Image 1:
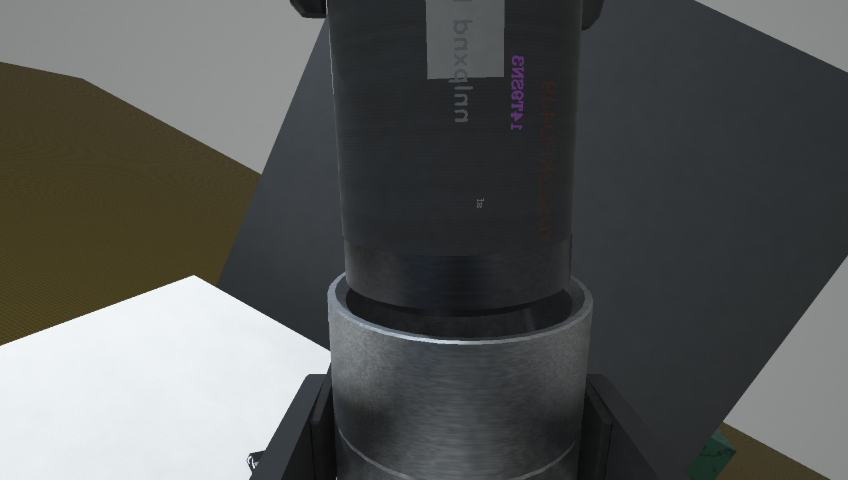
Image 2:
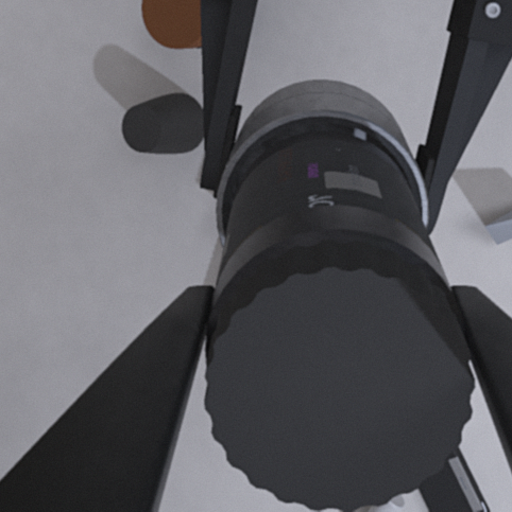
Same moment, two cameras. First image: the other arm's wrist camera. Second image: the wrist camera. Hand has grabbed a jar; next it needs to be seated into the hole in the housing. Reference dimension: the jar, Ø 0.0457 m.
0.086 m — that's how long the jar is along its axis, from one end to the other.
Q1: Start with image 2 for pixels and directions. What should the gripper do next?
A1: It's lined up and straight, so push it straight in.
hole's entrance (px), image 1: (457, 283)
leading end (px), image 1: (456, 279)
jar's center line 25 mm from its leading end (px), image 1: (454, 159)
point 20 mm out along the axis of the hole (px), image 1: (459, 189)
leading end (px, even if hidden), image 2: (322, 216)
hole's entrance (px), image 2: (322, 214)
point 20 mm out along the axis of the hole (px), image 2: (322, 240)
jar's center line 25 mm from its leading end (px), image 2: (326, 253)
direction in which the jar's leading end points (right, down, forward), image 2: [-0.02, -0.24, 0.97]
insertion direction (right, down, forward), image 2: [0.00, -0.21, 0.98]
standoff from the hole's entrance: 1 mm
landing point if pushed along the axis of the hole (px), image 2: (322, 215)
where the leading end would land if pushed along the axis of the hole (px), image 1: (456, 283)
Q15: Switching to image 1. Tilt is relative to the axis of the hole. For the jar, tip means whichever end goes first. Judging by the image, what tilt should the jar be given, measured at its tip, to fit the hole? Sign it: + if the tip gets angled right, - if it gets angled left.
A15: -2°
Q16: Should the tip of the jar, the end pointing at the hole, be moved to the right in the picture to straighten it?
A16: No
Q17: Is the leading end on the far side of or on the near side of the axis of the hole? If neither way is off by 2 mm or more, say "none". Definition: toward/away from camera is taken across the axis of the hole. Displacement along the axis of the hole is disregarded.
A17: none
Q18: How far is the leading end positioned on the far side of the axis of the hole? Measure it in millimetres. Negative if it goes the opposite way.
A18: 0
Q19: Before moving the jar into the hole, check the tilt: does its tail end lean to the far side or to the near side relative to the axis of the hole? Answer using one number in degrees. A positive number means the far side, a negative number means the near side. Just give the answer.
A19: 1
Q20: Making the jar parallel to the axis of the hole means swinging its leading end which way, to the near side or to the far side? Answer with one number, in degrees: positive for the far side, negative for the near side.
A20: 1
